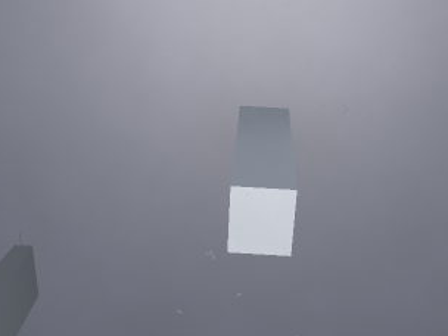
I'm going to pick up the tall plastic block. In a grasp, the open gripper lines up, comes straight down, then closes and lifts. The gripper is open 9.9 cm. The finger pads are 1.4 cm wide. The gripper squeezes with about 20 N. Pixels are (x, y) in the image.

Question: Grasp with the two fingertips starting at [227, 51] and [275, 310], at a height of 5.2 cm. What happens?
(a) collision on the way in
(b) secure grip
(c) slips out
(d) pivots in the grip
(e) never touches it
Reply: b
